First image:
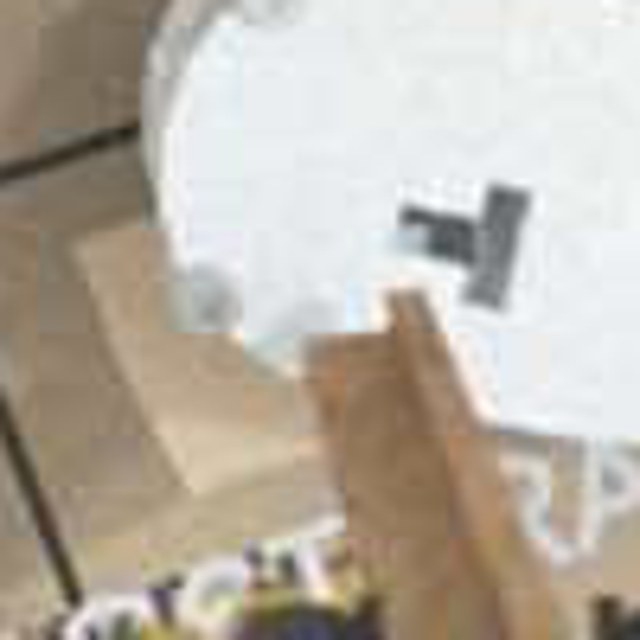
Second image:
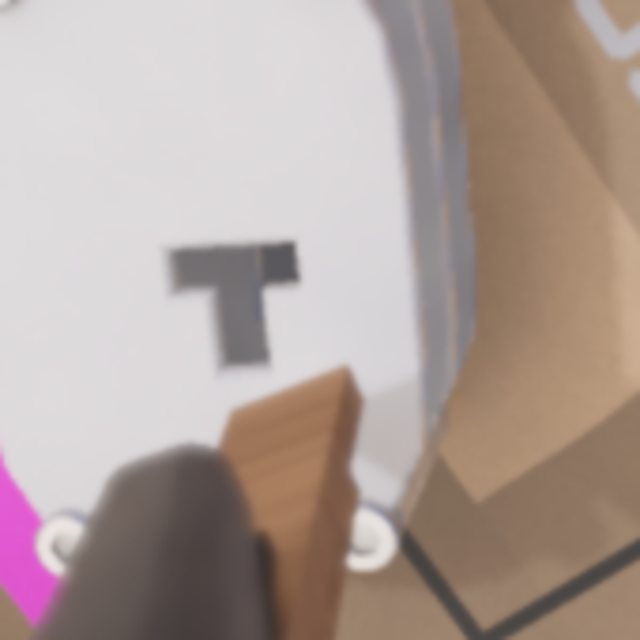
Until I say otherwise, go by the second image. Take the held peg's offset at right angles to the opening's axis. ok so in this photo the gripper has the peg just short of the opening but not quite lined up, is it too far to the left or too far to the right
too far to the right
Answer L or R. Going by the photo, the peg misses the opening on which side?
R
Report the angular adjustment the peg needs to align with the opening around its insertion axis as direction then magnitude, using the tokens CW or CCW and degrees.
CW 18
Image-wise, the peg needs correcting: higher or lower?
Higher
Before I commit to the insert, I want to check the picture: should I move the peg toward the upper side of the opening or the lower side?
Move it toward the upper side in the picture.
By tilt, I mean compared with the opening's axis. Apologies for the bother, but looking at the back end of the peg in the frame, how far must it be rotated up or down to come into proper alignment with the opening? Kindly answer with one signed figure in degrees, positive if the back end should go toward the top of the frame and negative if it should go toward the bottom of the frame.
-2°
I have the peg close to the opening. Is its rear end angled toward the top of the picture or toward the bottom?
Top
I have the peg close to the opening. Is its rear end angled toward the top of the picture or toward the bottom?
Top
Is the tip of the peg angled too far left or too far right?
Too far left
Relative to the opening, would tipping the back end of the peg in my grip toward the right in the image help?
No
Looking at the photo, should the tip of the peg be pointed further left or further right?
It should be pointed further right.
